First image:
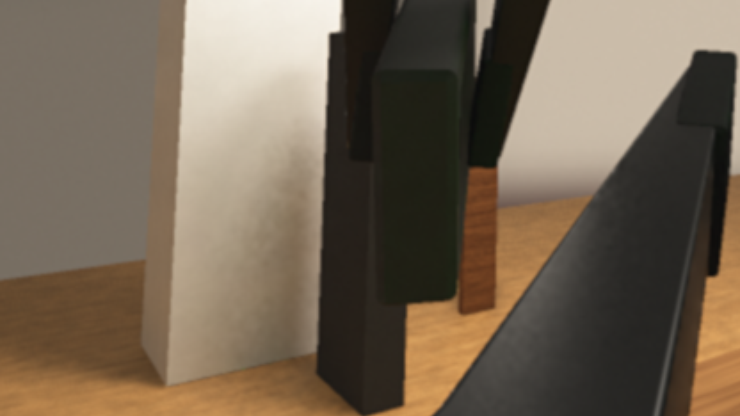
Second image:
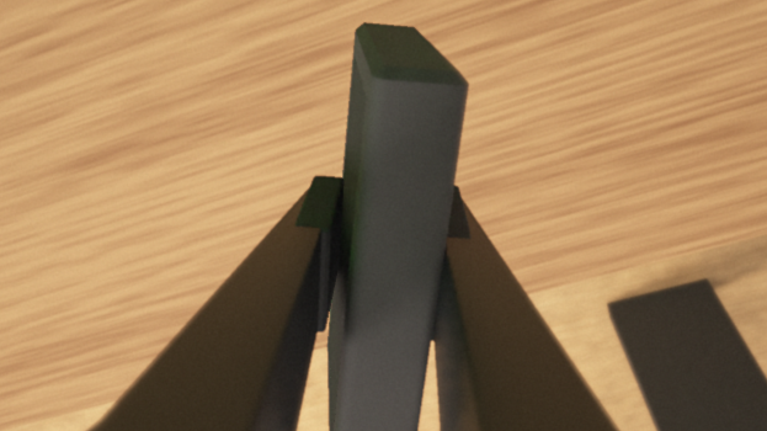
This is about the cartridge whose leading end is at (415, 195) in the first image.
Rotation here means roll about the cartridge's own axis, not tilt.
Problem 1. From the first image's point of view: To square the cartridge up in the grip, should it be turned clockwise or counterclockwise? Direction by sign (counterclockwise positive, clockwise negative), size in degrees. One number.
-8
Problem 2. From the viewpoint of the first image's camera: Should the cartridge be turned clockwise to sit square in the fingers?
yes
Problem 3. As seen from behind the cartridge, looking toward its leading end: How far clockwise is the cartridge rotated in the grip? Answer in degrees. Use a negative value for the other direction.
8
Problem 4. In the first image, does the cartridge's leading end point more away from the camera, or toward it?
toward
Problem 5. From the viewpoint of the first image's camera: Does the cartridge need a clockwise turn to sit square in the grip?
yes
